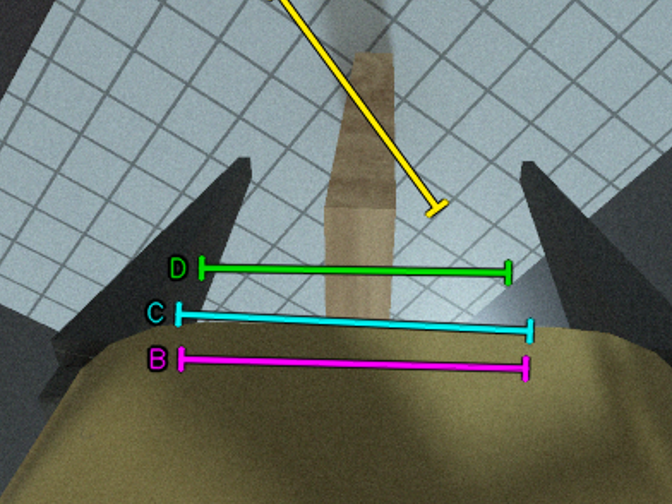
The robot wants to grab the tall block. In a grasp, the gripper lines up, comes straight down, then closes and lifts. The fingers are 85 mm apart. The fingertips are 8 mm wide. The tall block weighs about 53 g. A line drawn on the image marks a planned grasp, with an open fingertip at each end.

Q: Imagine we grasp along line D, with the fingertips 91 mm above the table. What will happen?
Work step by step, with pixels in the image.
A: Open fingertips: (201, 268) and (508, 272)
Way in: clear.
The fingers overlap it by 10 mm from their tips.
Width at the pads: 16 mm
Once gripped, the pads press on it head-on.
Weight: about 53 g
Center of mass: (367, 171), 4 mm horizontally from the middle of where it's gripped
The pads can hold that.
Answer: It's held firmly, and lifts cleanly.
